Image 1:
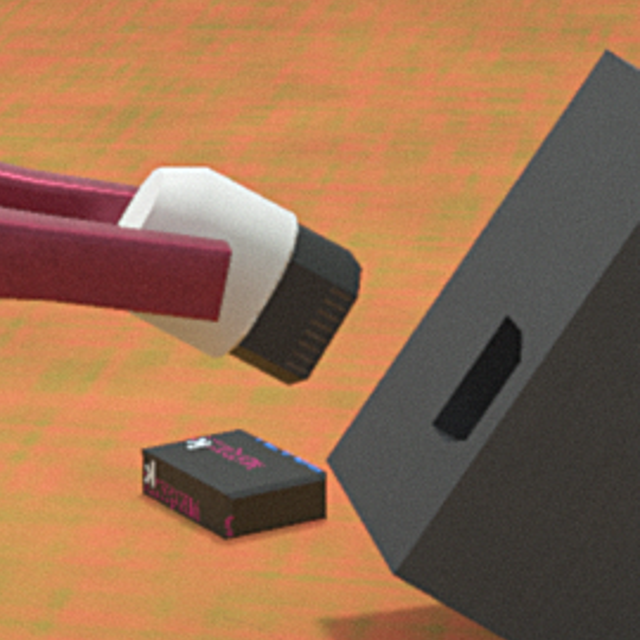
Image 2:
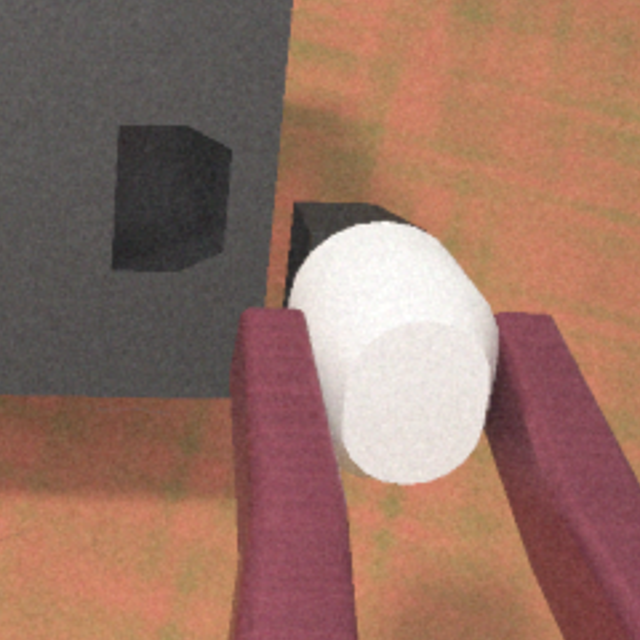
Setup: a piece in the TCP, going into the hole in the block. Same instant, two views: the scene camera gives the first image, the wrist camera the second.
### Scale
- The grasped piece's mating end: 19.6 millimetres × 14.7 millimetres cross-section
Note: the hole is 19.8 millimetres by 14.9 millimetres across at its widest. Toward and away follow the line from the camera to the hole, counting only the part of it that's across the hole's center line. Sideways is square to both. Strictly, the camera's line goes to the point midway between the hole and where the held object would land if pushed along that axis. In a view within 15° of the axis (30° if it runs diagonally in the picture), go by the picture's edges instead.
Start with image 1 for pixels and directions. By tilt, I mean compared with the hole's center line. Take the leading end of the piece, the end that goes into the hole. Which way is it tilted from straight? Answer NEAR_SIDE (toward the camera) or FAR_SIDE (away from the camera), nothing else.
NEAR_SIDE

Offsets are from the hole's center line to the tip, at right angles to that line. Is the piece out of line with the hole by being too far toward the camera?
Yes

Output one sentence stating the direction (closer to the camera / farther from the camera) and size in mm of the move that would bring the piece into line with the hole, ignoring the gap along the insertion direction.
Move it 16.2 mm farther from the camera.

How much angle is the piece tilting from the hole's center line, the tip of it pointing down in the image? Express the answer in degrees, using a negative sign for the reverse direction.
-2

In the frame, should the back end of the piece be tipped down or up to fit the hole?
up
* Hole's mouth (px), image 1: (481, 384)
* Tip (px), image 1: (324, 324)
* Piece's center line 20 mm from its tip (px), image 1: (200, 258)
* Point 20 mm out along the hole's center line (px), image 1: (367, 317)
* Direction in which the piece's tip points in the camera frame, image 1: [0.88, 0.46, 0.09]
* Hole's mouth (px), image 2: (171, 200)
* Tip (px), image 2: (350, 285)
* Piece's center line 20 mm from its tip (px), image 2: (389, 357)
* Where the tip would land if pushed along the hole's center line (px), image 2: (296, 213)
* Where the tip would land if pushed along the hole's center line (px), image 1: (504, 430)

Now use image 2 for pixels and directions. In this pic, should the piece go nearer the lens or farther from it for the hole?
Nearer

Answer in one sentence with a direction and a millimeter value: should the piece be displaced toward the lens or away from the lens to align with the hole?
It should be displaced 10.5 mm toward the lens.

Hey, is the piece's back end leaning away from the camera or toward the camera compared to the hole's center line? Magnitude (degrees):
Away, 1°
